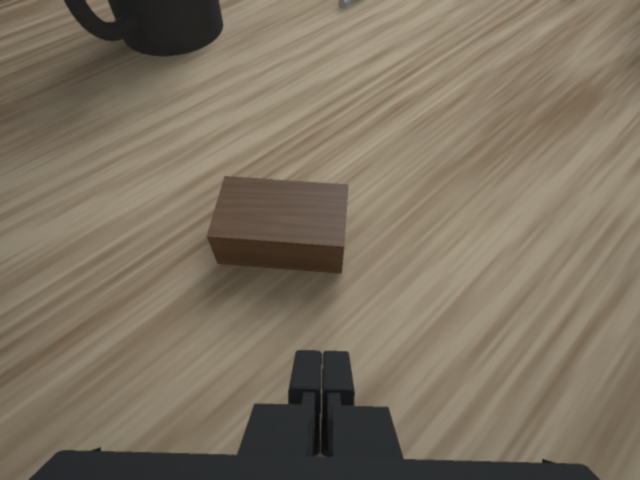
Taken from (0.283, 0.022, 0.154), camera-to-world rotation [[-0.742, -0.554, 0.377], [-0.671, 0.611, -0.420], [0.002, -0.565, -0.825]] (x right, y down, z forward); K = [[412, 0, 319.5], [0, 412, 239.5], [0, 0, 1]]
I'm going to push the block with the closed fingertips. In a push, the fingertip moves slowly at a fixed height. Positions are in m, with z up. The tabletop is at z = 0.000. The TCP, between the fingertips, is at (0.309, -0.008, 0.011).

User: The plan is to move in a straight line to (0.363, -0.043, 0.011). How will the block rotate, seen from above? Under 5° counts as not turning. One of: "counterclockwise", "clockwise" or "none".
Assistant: none

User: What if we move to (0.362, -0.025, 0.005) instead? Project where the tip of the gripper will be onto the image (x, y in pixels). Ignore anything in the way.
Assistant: (254, 267)

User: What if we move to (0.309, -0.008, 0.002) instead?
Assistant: (321, 386)

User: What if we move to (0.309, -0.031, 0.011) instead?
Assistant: (363, 332)

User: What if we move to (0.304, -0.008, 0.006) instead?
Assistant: (332, 392)

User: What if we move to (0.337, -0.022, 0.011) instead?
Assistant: (291, 301)

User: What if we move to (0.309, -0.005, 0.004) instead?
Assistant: (315, 392)
